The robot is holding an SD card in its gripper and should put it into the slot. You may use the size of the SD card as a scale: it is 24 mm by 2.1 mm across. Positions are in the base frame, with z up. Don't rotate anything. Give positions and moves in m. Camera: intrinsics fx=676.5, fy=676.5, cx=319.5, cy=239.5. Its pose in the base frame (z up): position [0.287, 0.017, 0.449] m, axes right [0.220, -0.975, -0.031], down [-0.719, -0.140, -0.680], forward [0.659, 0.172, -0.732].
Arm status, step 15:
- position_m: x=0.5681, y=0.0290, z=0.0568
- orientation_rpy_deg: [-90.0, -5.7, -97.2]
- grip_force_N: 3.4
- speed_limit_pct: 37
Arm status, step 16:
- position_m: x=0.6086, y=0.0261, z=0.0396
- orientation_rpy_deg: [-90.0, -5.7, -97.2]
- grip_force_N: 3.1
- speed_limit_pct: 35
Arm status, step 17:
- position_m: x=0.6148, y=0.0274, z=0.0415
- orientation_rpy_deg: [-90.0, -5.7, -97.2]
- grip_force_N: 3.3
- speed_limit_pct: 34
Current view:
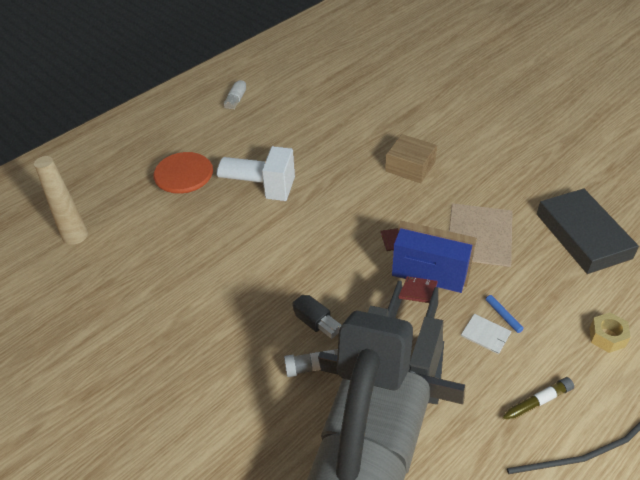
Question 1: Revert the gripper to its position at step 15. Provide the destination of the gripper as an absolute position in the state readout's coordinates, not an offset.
x=0.5681, y=0.0290, z=0.0568

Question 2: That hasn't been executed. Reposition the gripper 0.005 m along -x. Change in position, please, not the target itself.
x=-0.0050, y=0.0000, z=0.0000

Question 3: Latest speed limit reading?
34%

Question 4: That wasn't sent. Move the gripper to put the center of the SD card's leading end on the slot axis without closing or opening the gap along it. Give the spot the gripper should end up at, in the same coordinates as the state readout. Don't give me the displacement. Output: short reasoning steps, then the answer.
Now at x=0.6148, y=0.0274, z=0.0415
Move by x=0.0007, y=0.0056, z=0.0054
x: 0.6148 + 0.0007 = 0.6155
y: 0.0274 + 0.0056 = 0.0330
z: 0.0415 + 0.0054 = 0.0469
So: x=0.6155, y=0.0330, z=0.0469
